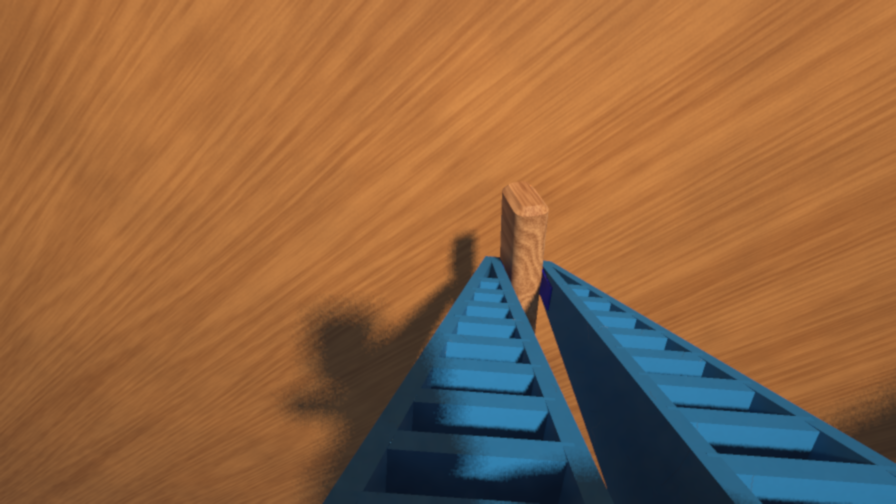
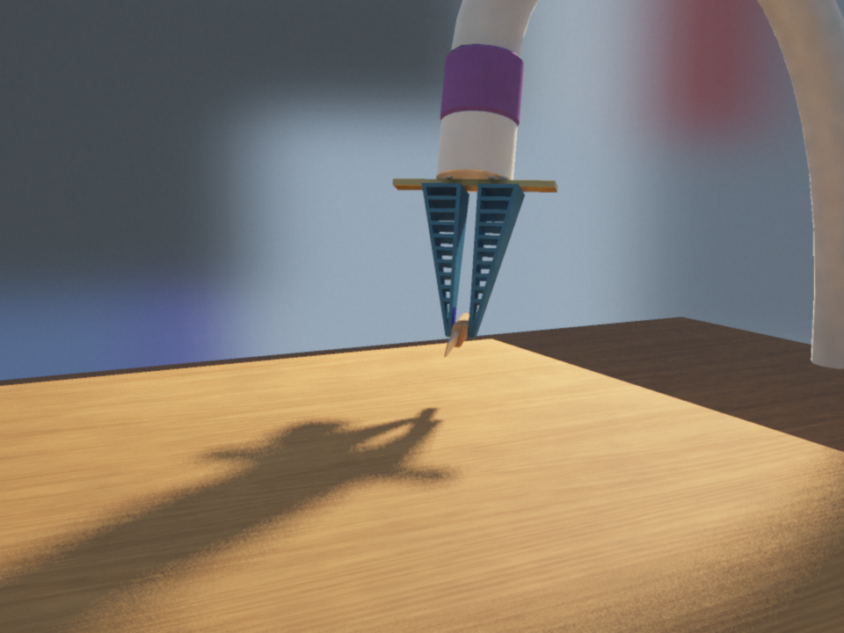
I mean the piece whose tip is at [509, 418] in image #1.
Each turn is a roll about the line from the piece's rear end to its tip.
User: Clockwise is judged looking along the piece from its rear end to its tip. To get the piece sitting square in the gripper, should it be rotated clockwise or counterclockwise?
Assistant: clockwise

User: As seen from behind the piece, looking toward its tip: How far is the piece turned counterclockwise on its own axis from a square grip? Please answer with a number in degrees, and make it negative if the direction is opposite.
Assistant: 12

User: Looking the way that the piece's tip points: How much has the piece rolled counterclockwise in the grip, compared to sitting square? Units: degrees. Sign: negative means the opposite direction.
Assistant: 12

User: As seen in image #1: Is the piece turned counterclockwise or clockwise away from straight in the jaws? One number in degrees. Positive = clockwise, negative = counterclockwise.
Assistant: -12
